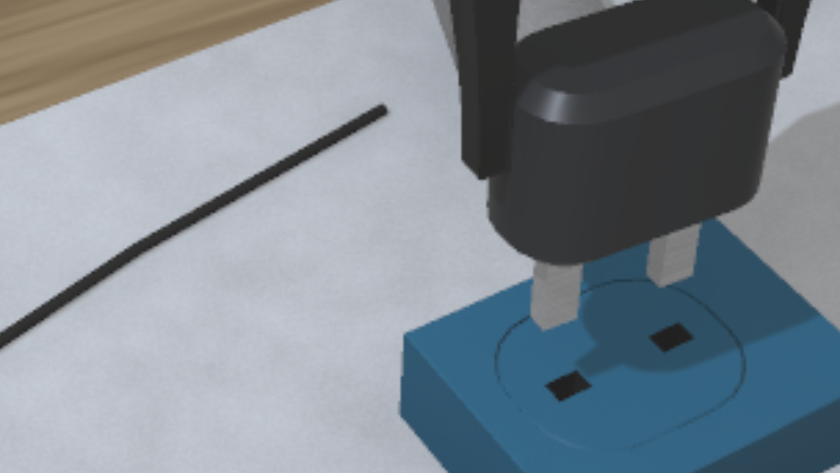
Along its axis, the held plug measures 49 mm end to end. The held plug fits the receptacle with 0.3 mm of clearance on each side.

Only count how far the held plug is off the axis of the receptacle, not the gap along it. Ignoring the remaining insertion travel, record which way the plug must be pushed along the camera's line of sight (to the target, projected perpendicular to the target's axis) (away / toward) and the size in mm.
Away, 4.5 mm
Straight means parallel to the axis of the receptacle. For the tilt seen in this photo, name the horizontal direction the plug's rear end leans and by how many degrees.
Left, 3°
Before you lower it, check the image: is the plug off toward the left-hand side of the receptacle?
Yes
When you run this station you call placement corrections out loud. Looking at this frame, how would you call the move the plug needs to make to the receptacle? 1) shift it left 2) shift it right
2
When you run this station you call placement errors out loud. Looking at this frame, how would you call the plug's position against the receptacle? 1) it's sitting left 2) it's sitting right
1
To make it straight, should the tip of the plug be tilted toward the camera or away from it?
The tip should be tilted 3° away from the camera.
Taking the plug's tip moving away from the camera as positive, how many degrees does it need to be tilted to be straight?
3°
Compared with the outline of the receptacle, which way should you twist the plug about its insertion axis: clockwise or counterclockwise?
Twist it counterclockwise.
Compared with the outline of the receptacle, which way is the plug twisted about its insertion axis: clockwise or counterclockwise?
It's twisted clockwise.
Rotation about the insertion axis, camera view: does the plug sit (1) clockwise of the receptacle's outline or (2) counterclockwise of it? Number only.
1
